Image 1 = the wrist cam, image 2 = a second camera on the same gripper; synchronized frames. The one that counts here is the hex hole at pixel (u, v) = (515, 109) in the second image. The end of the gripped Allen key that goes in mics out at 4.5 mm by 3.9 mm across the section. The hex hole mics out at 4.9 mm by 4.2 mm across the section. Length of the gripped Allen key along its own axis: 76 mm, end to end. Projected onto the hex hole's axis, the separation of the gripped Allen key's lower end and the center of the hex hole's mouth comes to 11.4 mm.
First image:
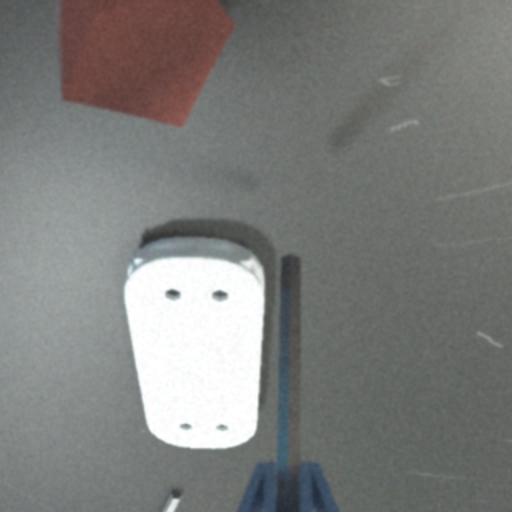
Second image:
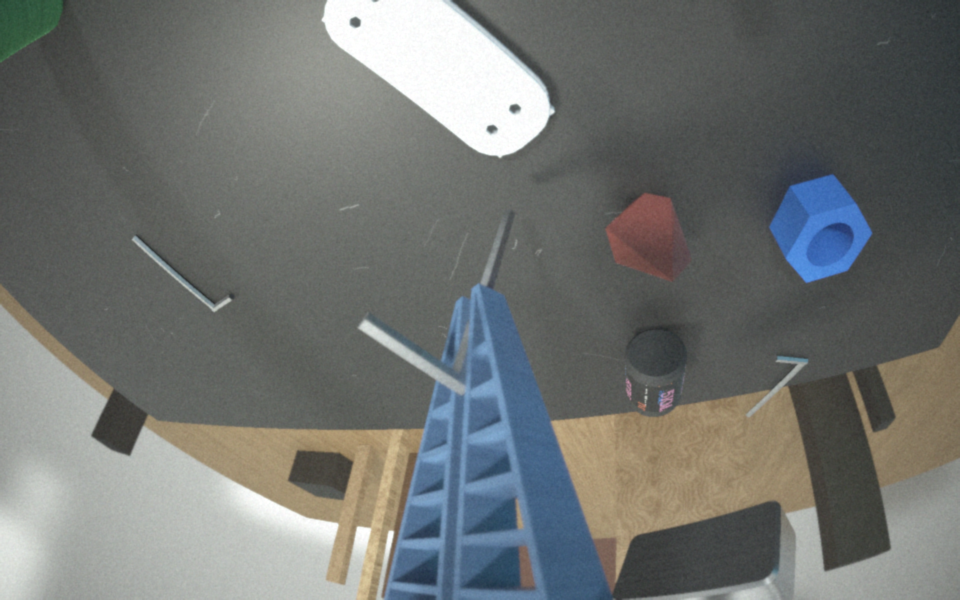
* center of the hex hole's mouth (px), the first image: (172, 294)
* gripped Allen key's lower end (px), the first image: (290, 259)
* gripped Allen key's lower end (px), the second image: (509, 213)
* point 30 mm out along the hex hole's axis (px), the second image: (509, 151)
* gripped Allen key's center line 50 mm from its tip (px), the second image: (479, 311)
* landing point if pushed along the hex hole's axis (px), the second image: (511, 195)
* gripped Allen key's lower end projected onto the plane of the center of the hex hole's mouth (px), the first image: (290, 222)
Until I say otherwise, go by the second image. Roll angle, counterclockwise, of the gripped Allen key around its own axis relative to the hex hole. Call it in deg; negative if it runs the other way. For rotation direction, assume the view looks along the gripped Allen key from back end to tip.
4.0
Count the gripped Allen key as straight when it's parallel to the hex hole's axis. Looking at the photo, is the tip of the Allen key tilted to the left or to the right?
To the right.
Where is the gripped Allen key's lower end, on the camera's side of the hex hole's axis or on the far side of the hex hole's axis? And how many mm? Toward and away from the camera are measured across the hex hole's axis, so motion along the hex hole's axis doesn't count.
far side, 35 mm
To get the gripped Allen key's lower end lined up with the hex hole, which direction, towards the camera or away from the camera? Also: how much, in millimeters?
towards, 35 mm
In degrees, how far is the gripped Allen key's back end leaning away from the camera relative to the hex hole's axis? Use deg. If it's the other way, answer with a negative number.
-4.8
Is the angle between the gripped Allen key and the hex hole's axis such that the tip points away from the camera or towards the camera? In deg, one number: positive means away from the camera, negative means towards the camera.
4.8
